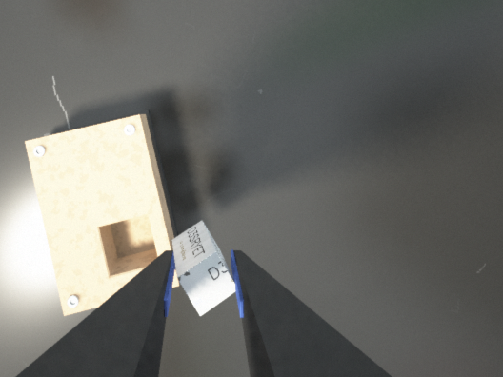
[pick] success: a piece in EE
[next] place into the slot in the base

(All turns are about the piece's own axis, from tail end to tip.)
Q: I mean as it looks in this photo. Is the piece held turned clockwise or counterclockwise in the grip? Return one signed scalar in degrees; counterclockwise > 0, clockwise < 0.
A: +30
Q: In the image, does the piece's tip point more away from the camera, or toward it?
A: Away
